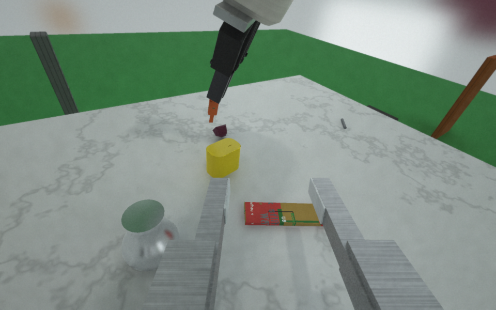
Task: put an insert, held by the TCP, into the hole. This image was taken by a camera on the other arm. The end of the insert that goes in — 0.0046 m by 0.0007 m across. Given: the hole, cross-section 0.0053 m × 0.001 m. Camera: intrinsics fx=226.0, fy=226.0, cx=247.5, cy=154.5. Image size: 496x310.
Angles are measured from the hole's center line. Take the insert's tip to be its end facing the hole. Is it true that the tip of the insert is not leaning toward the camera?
Yes
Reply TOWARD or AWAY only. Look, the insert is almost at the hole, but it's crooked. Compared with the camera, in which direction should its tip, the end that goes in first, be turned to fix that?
TOWARD
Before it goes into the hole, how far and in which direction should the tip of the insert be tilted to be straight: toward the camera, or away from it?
9° toward the camera
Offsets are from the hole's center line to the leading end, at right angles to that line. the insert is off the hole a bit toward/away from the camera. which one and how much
away, 23.1 mm
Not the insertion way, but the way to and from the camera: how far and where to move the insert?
23.1 mm closer to the camera
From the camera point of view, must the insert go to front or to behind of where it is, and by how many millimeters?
To front, 23.1 mm
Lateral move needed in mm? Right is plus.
22.9 mm
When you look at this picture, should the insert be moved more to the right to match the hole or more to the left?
right
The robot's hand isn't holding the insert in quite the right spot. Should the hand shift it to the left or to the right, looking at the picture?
It should shift it to the right.
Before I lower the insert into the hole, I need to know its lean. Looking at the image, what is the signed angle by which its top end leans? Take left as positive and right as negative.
-7°
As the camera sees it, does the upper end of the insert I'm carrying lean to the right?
Yes
